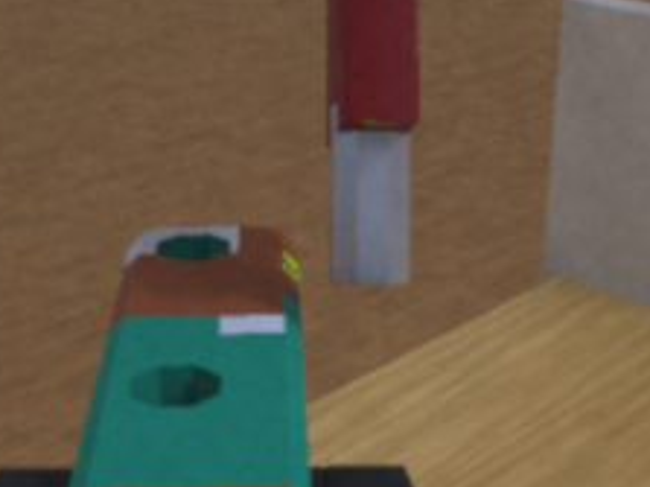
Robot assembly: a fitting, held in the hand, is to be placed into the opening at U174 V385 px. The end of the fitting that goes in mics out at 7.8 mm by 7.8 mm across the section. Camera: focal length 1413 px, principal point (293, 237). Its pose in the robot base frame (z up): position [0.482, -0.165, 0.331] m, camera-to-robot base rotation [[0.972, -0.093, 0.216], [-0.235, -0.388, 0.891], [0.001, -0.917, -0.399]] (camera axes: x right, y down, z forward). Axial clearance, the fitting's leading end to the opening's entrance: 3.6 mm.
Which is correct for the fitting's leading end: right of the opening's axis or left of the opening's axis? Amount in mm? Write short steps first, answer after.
Tip at (369, 284), opening at (174, 385)
Gap along the axis ≈ 3.6 mm
Pushed straight in, it lands at (369, 317)
Its miss has a component of 194.7 px right
Scale that way ≈ 10.2 px/mm
Offset = 194.7 / 10.2 = 19.1 mm
Answer: right, 19.1 mm

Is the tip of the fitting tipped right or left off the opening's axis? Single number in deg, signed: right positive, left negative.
-1

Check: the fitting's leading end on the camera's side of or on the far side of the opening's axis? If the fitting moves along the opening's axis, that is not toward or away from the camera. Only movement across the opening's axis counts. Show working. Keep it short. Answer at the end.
Tip at (369, 284), opening at (174, 385)
Gap along the axis ≈ 3.6 mm
Pushed straight in, it lands at (369, 317)
Its miss has a component of 65.8 px away from the camera
Scale that way ≈ 4.34 px/mm
Offset = 65.8 / 4.34 = 15.2 mm
Answer: far side

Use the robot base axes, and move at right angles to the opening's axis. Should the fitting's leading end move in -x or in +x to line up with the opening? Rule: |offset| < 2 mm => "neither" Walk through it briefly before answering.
Move right ≈ -19.1 mm, along [0.98, -0.22, 0.01]
Move away from the camera ≈ -15.2 mm, along [0.22, 0.97, -0.05]
x: -19.1 × 0.98 + -15.2 × 0.22 = -22.1 mm
Answer: -x

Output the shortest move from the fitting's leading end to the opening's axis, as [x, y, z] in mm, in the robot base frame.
[-22.0, -10.6, 0.7]

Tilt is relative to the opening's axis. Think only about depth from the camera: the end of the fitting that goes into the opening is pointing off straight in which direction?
Toward the camera
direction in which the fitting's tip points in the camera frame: [0.00, 1.00, -0.05]
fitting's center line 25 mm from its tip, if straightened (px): (373, 44)
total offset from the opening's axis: 24.4 mm
